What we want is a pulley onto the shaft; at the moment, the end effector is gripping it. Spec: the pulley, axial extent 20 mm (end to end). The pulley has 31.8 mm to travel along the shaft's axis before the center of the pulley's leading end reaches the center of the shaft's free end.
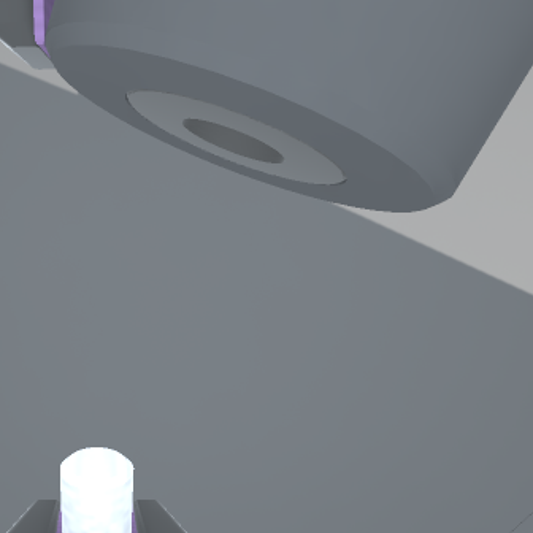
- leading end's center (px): (232, 141)
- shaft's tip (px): (96, 462)
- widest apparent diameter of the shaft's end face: 60 px
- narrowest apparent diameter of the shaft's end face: 32 px
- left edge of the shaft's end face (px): (67, 460)
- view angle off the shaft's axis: 58 deg
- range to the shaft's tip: 5.4 cm
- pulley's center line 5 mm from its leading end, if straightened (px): (240, 67)
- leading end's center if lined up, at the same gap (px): (96, 144)
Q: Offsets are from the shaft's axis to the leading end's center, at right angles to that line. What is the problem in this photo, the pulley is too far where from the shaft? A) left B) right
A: B
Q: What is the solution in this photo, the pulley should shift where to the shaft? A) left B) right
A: A
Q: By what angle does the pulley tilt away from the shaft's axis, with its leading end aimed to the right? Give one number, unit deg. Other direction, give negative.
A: -20
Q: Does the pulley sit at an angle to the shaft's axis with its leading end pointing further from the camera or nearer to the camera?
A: nearer
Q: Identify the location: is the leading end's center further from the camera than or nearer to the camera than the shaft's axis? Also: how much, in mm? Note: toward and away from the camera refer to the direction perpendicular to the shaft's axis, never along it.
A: nearer, 1.2 mm
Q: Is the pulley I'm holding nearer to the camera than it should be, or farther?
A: It's nearer than it should be.
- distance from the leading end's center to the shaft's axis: 11.3 mm
